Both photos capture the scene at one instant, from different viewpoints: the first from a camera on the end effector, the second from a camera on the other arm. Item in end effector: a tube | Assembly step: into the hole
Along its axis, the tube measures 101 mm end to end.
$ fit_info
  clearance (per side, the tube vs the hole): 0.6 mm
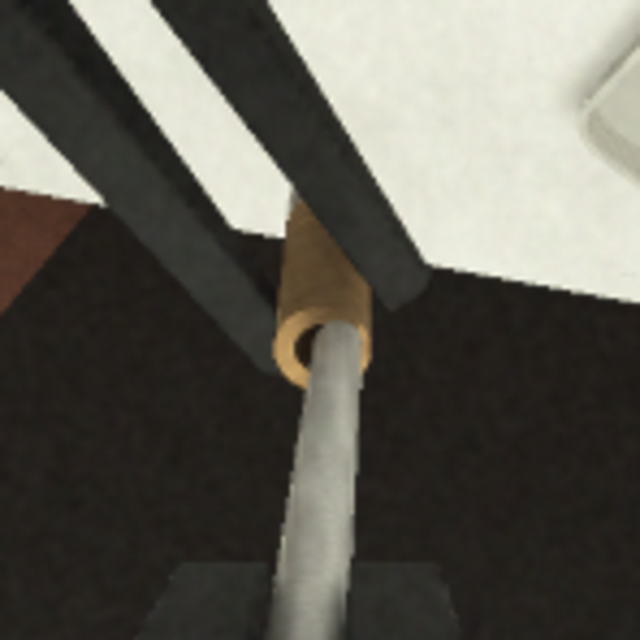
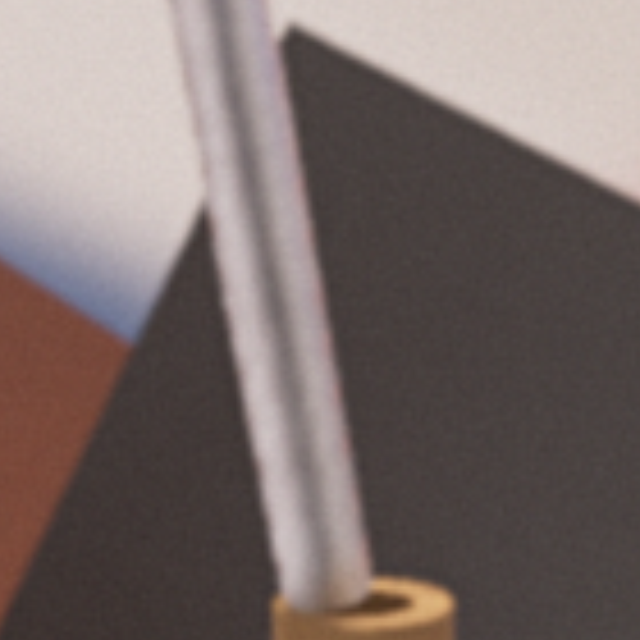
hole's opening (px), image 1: [322, 349]
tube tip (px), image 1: [338, 344]
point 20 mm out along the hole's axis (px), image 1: [318, 445]
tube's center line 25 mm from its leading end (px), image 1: [331, 406]
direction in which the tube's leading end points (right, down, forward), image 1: [0.02, -0.16, 0.99]
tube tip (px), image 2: [328, 589]
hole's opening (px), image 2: [363, 603]
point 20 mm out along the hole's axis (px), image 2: [361, 288]
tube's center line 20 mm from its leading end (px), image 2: [273, 292]
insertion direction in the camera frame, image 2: [0.00, 0.99, 0.14]
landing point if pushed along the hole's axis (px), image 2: [328, 603]
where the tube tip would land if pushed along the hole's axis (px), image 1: [338, 340]
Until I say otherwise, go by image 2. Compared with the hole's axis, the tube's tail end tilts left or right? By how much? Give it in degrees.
9° left
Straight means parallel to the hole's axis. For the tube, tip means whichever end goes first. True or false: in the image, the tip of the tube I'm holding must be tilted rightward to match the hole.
False
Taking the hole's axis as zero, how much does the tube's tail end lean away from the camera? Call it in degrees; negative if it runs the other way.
-13
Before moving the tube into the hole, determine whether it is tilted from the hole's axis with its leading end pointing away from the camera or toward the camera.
away
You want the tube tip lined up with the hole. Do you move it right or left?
right
